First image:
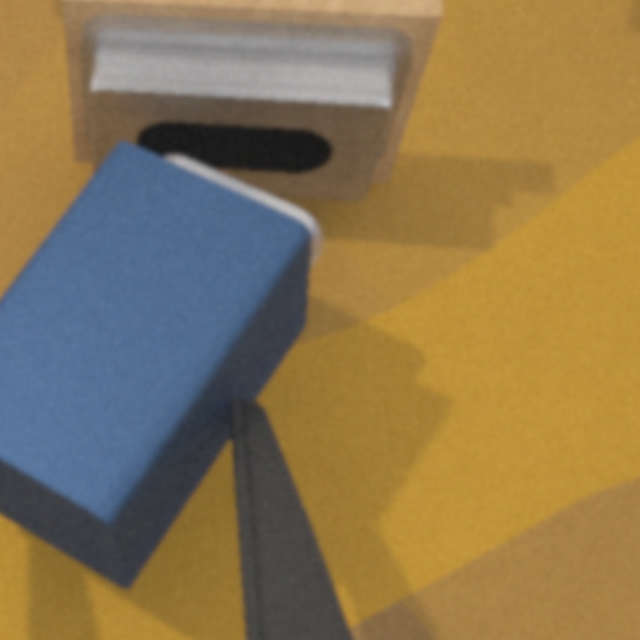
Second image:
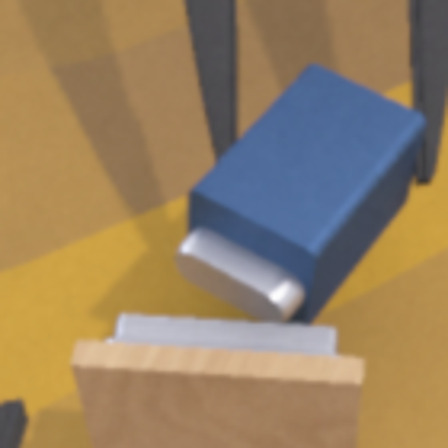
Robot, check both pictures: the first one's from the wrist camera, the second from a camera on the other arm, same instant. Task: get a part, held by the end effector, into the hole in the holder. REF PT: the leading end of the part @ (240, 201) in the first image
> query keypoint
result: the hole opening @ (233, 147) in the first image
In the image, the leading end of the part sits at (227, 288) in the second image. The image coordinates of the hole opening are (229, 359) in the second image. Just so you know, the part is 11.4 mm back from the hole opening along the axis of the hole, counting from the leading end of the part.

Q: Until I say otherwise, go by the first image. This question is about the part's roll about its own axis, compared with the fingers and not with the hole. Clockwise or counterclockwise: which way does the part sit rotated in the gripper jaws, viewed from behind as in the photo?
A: Counterclockwise
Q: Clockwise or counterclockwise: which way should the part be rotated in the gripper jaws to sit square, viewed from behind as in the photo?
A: Clockwise
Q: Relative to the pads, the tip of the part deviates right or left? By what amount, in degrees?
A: 32° right
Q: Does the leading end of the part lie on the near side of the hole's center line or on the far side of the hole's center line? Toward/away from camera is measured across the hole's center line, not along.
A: near side
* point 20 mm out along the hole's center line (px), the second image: (241, 272)
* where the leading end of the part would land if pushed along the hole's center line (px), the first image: (247, 123)
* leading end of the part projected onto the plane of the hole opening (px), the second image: (220, 339)
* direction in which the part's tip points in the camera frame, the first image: [0.57, -0.78, 0.25]
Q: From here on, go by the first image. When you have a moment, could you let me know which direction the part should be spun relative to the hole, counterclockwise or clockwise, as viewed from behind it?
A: Clockwise
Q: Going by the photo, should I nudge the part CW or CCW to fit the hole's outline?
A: Nudge it 6° CW.
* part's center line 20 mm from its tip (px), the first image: (151, 326)
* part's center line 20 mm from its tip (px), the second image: (287, 218)
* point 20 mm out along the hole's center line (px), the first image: (220, 283)
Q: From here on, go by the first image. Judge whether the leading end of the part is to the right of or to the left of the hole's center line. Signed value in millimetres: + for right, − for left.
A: 1
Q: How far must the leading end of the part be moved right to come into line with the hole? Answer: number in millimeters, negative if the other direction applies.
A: -1
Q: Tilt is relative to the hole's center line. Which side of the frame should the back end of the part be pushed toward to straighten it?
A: Right
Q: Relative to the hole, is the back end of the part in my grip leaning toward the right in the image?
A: No
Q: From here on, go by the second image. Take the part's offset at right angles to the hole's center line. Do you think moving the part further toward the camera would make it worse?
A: Yes
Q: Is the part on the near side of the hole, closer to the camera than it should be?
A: Yes
